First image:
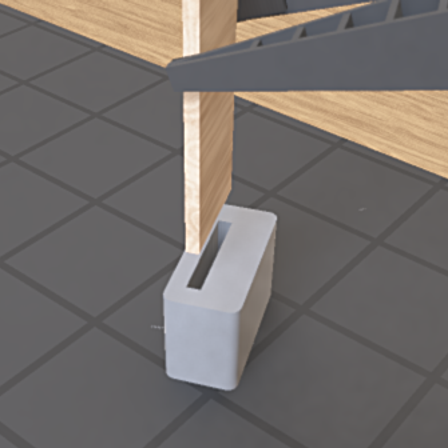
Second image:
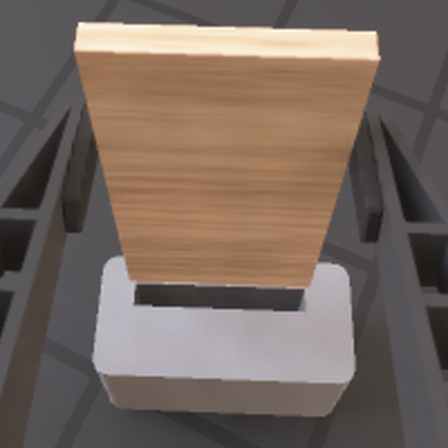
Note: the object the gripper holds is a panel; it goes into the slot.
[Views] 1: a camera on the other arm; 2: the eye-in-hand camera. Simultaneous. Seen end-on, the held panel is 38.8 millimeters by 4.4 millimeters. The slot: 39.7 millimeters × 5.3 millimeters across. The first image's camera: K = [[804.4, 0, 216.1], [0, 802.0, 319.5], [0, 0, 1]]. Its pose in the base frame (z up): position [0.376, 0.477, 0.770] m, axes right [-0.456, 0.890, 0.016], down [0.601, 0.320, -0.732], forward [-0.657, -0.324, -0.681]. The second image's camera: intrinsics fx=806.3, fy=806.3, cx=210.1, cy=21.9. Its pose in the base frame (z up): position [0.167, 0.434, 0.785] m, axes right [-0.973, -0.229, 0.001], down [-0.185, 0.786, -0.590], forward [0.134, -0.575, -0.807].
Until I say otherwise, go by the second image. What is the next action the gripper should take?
It's lined up and straight, so slide it straight in.
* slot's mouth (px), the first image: [210, 253]
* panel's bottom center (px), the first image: [209, 219]
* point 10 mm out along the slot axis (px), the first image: [210, 230]
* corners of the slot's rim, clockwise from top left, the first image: [218, 220], [232, 222], [200, 290], [185, 287]
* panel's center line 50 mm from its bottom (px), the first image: [211, 81]
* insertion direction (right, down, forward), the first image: [-0.02, 0.73, 0.68]
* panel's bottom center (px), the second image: [219, 274]
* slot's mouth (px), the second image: [219, 297]
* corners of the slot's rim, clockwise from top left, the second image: [135, 282], [304, 289], [305, 312], [133, 305]
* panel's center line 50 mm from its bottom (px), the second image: [222, 174]
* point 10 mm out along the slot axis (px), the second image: [220, 283]
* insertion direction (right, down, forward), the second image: [0.00, 0.59, 0.81]
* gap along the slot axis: 14.6 mm
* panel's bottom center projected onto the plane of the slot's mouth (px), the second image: [219, 296]
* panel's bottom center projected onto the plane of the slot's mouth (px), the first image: [209, 253]
